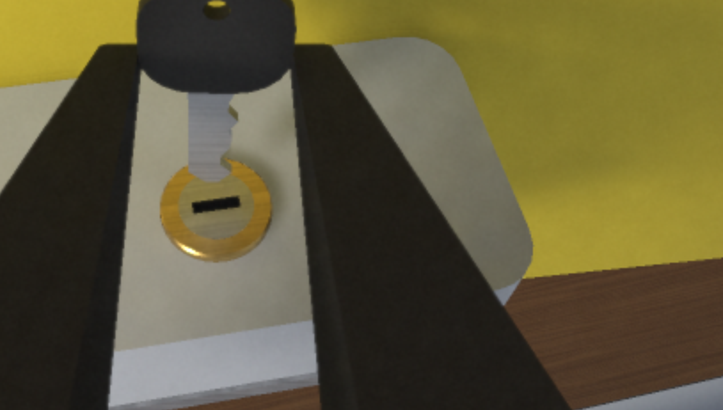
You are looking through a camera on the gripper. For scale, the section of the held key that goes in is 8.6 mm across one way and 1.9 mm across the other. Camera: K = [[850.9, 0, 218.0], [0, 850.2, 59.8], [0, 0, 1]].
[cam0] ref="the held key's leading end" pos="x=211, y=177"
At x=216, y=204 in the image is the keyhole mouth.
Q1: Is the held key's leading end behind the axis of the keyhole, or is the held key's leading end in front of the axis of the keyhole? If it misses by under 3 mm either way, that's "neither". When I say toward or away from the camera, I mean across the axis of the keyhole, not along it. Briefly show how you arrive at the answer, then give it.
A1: Tip at x=211, y=177, keyhole at x=216, y=204
Gap along the axis ≈ 8.2 mm
Pushed straight in, it lands at x=212, y=199
Its miss has a component of 5.6 px away from the viewer
Scale that way ≈ 4.61 px/mm
Offset = 5.6 / 4.61 = 1.2 mm
=> neither
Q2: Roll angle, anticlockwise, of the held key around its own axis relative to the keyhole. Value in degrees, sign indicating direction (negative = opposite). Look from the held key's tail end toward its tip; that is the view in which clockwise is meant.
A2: -9
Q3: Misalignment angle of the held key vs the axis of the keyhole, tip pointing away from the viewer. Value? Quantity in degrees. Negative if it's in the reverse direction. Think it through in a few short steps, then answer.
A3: If it were straight, the held key would be seen about 31° from end-on
It's seen about 33° from end-on
Its tail end leans 33 - 31 = 2° away from the viewer, so its tip points toward the viewer
=> -2
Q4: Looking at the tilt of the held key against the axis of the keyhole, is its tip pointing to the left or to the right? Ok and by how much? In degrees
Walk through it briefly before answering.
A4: Tip at x=211, y=177
30 mm back along its center line: x=214, y=72
If it were straight, that would be at x=210, y=79
The difference has a component of 4.2 px to the right
At about 6.33 px/mm, that's 4.2 / 6.33 = 0.7 mm
Its tail end leans asin(0.7 / 30) = 1° that way, so its tip points to the left
=> left, 1°
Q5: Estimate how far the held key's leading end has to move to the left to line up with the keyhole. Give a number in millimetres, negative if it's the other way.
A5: -0.8
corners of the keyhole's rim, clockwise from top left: x=191, y=202, x=238, y=195, x=241, y=207, x=193, y=214
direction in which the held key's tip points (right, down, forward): [-0.02, 0.66, 0.75]
